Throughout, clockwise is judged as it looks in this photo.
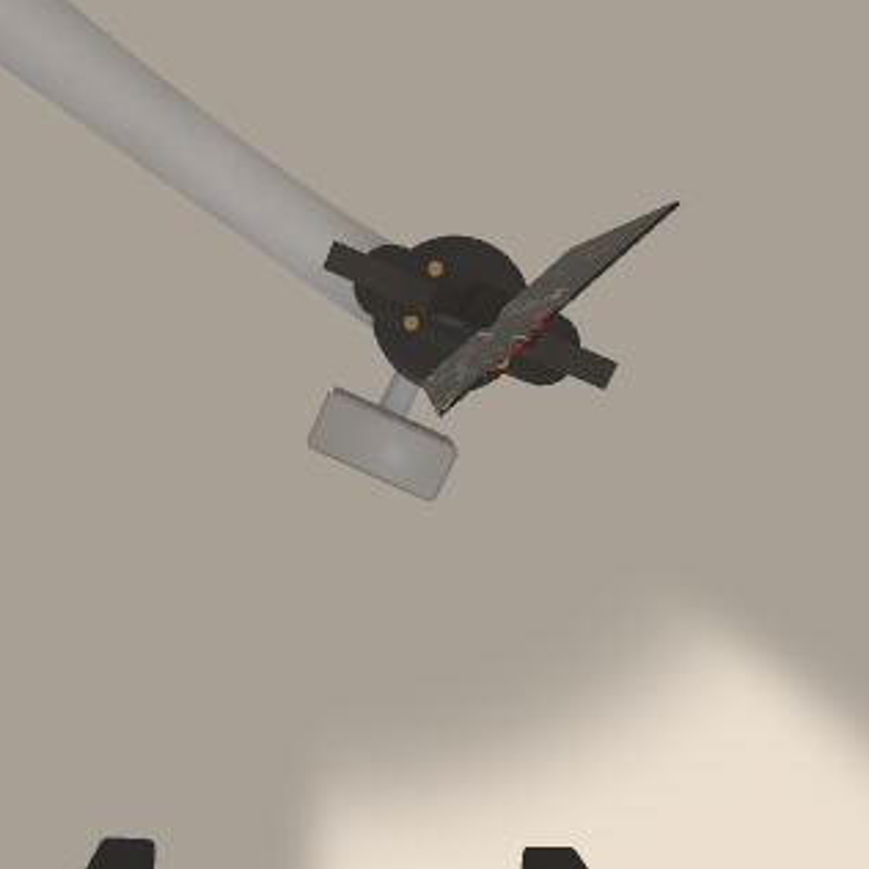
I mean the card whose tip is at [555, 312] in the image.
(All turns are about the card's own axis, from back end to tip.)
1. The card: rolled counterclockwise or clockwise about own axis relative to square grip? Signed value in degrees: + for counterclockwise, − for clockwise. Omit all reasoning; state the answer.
-24

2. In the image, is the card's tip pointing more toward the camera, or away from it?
toward
